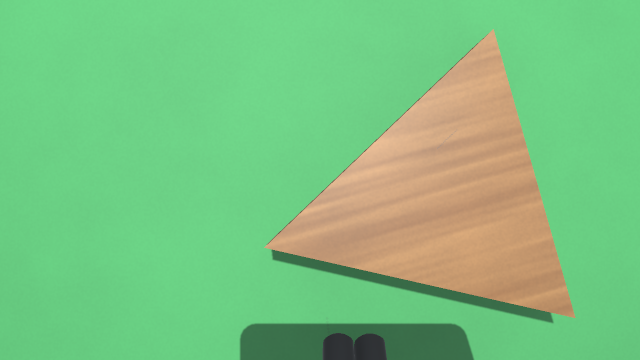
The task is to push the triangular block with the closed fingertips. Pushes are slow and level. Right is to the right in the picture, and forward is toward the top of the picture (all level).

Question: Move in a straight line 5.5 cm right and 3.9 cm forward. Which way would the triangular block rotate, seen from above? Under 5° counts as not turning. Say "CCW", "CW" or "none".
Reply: CCW

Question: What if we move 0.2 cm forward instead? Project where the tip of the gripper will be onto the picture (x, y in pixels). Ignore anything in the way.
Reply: [352, 348]
